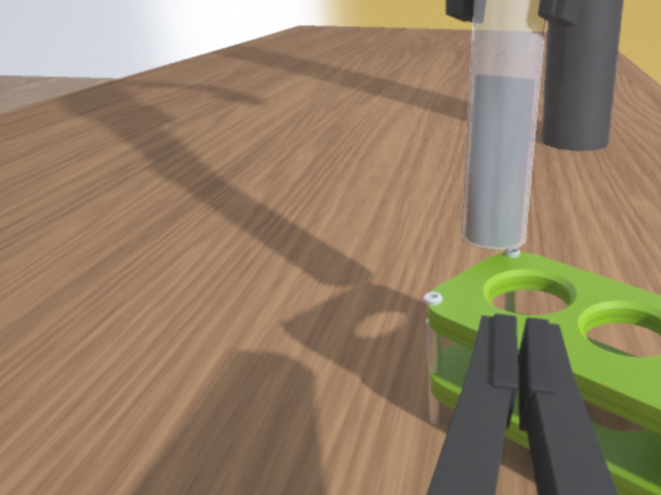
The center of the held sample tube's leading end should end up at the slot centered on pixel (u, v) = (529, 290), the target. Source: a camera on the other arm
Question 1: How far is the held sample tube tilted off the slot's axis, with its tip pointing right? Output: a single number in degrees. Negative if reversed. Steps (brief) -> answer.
Tip at [492, 241]
50 mm back along its center line: [502, 114]
If it were straight, that would be at [494, 117]
The difference has a component of 6.8 px right
At about 2.69 px/mm, that's 6.8 / 2.69 = 2.5 mm
Its rear end leans asin(2.5 / 50) = 3° that way, so its tip points left
Final answer: -3

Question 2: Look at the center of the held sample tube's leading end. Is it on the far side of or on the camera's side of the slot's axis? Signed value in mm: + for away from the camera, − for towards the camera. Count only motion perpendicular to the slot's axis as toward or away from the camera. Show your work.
Tip at [492, 241], slot at [529, 290]
Gap along the axis ≈ 3.2 mm
Pushed straight in, it lands at [492, 248]
Its miss has a component of 40.2 px away from the camera
Scale that way ≈ 1.21 px/mm
Offset = 40.2 / 1.21 = 33.2 mm
Final answer: +33.2

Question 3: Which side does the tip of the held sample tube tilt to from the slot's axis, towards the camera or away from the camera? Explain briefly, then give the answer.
Tip at [492, 241]
50 mm back along its center line: [502, 114]
If it were straight, that would be at [494, 117]
The difference has a component of 4.4 px away from the camera
At about 0.62 px/mm, that's 4.4 / 0.62 = 7.1 mm
Its rear end leans asin(7.1 / 50) = 8° that way, so its tip points towards the camera
Final answer: Towards

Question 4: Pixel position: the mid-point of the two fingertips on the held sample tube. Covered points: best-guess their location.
[508, 19]

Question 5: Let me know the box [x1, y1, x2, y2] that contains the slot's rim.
[488, 271, 571, 312]

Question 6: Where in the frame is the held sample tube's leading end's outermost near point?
[491, 250]

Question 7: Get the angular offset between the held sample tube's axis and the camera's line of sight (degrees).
73

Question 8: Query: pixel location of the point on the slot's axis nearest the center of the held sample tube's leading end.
[530, 282]
